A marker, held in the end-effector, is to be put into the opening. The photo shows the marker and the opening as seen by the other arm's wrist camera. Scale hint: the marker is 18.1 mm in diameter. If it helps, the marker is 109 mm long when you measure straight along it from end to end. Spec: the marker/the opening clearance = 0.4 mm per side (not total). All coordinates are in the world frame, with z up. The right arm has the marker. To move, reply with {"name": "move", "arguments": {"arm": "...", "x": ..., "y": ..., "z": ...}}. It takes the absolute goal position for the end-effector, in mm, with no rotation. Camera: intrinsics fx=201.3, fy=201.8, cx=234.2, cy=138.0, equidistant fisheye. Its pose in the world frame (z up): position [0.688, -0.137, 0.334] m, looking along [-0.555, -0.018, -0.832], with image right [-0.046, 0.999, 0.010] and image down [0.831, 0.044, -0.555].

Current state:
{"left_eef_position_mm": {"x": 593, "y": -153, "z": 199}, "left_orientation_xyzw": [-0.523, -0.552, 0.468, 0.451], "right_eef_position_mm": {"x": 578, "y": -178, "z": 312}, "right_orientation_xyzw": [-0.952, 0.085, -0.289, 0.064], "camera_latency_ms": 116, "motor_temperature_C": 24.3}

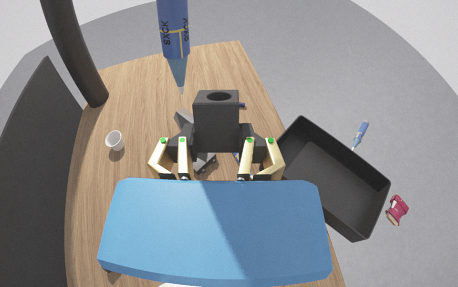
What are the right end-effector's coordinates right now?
{"x": 578, "y": -178, "z": 312}

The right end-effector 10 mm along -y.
{"name": "move", "arguments": {"arm": "right", "x": 578, "y": -188, "z": 312}}

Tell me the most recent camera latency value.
116 ms
